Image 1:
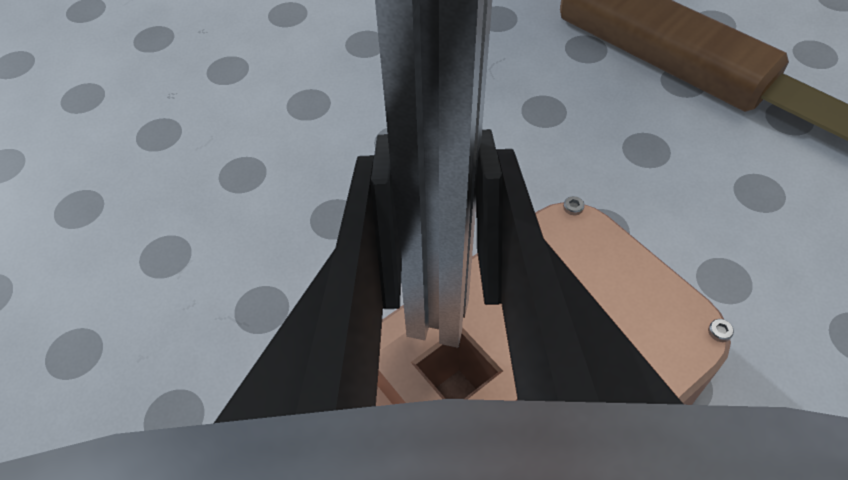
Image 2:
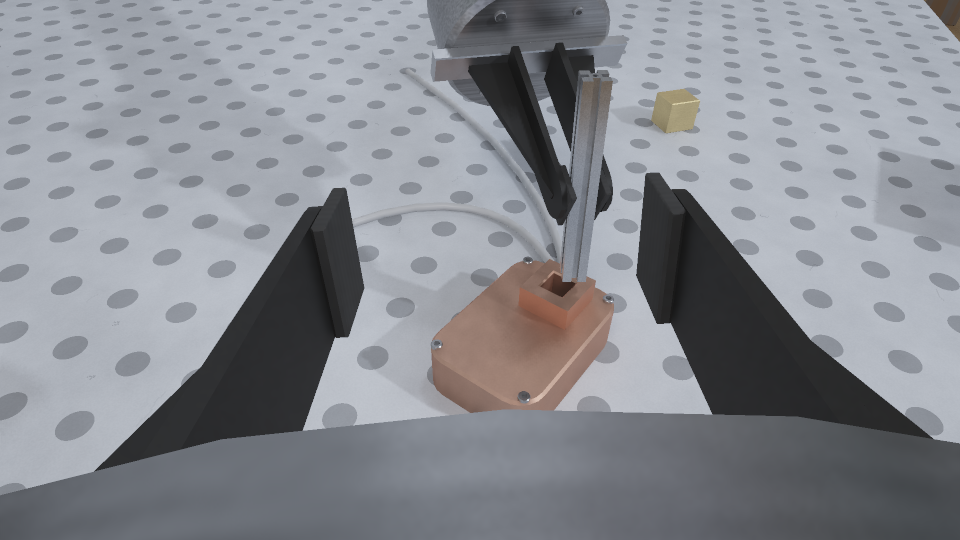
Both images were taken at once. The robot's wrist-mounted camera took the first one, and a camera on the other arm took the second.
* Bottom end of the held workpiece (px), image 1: (438, 318)
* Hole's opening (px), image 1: (456, 366)
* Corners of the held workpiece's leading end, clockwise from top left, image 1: (418, 291), (468, 301), (458, 347), (406, 336)
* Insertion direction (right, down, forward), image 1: [0.03, 0.57, 0.82]
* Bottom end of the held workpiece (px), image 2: (572, 274)
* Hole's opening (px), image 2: (558, 283)
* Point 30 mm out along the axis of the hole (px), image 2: (565, 230)
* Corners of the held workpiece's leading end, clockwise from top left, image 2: (559, 267), (582, 267), (585, 281), (562, 282)
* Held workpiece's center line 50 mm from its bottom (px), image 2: (584, 173)
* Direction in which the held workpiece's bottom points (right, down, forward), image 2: [0.00, 0.77, 0.63]
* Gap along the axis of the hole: 9.7 mm
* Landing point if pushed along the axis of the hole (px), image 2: (570, 290)
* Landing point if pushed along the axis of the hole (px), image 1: (438, 341)

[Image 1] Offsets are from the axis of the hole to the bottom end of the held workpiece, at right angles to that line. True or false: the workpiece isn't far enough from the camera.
False

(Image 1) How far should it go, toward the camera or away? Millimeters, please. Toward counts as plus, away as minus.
+5.5 mm

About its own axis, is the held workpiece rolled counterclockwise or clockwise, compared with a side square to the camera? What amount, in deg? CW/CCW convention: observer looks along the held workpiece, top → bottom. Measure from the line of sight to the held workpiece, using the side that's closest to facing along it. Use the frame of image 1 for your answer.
Clockwise, 13°

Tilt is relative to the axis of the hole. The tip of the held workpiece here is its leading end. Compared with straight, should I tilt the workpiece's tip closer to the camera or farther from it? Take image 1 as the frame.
Closer to the camera.

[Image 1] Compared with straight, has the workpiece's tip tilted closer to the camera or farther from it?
Farther from the camera.

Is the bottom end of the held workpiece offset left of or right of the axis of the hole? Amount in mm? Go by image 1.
Left, 3.7 mm

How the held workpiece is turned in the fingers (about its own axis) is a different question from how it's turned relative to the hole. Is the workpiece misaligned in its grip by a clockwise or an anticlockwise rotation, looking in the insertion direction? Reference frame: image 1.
Clockwise

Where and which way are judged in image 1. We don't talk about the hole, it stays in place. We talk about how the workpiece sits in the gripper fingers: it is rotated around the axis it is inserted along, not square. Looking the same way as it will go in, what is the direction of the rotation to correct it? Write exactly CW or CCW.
CCW

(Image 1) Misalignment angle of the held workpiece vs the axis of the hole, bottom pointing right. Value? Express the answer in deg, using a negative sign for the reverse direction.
-1

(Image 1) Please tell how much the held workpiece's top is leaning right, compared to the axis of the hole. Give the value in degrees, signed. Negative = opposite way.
1

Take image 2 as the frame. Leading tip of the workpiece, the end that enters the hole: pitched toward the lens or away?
Toward the lens

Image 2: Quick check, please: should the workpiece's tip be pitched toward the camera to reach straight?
No
